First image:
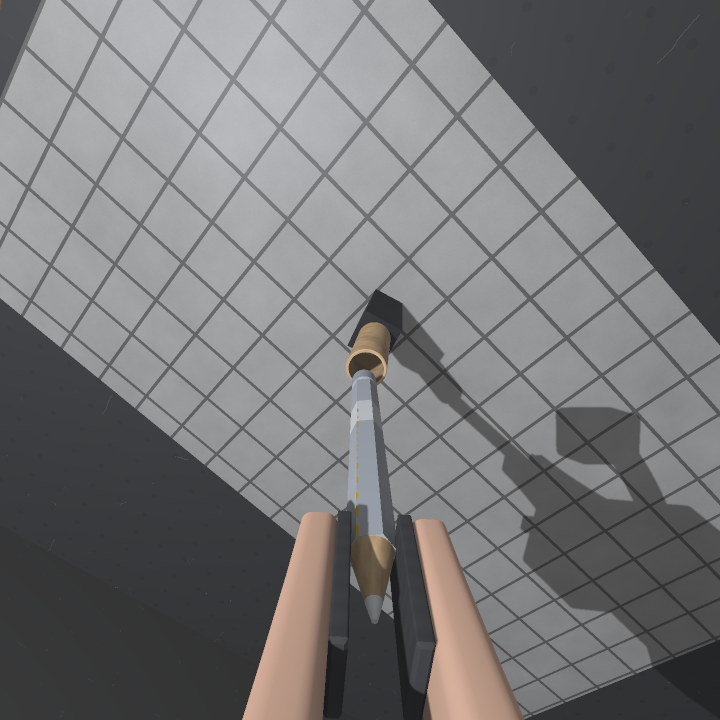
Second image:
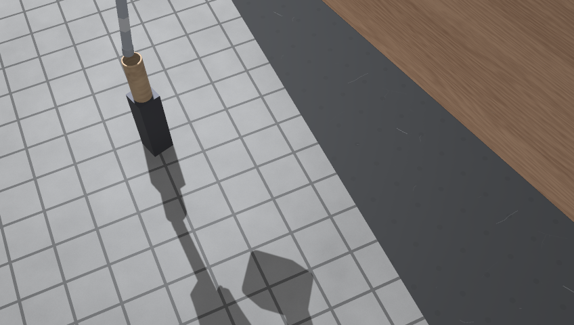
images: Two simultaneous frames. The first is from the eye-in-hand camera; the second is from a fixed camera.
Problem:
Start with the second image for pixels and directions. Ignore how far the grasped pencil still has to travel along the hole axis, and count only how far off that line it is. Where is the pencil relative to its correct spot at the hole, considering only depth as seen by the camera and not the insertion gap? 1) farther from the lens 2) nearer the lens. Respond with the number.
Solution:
2

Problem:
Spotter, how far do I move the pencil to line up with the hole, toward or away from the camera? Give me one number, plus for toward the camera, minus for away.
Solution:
-1.1 mm

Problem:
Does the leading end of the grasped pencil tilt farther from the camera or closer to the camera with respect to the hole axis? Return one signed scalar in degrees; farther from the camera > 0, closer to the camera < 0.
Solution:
3

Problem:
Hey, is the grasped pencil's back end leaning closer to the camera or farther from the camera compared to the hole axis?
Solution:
closer
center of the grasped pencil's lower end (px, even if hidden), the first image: [364, 379]
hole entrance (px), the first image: [366, 369]
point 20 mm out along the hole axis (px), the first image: [360, 389]
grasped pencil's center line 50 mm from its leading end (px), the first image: [367, 449]
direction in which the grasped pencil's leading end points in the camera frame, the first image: [0.01, -0.29, 0.96]
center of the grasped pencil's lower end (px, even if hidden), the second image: [128, 53]
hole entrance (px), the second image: [131, 59]
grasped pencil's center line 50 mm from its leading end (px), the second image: [121, 6]
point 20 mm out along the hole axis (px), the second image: [126, 41]
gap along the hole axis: 7.6 mm
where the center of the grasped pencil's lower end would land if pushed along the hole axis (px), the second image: [130, 60]
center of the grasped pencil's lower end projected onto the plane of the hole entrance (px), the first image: [365, 372]
